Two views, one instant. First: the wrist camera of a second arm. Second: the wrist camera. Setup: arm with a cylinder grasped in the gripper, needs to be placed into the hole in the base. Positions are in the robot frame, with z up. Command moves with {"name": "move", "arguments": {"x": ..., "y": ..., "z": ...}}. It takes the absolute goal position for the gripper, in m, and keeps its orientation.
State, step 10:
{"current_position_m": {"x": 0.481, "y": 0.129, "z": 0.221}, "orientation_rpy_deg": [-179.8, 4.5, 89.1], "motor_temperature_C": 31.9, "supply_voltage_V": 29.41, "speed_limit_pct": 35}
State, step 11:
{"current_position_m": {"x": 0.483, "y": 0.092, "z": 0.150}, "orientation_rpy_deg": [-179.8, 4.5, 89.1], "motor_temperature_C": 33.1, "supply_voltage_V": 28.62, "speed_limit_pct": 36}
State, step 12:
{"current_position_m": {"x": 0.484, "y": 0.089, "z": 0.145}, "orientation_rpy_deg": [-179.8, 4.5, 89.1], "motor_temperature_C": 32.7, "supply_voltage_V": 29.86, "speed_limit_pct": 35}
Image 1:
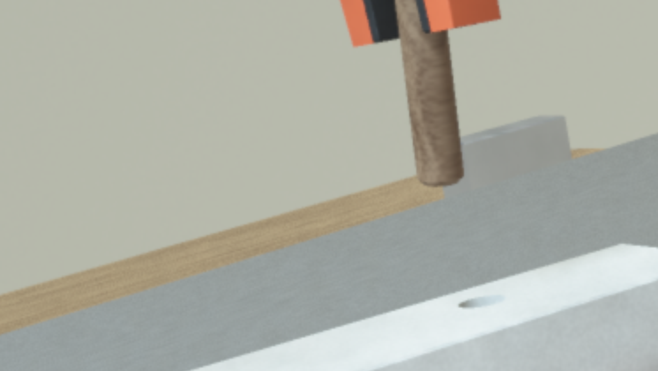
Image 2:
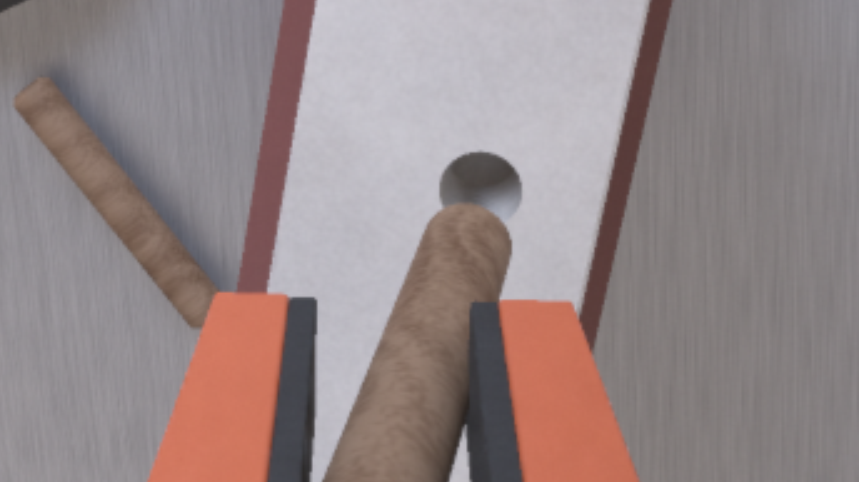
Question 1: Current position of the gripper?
{"x": 0.484, "y": 0.089, "z": 0.145}
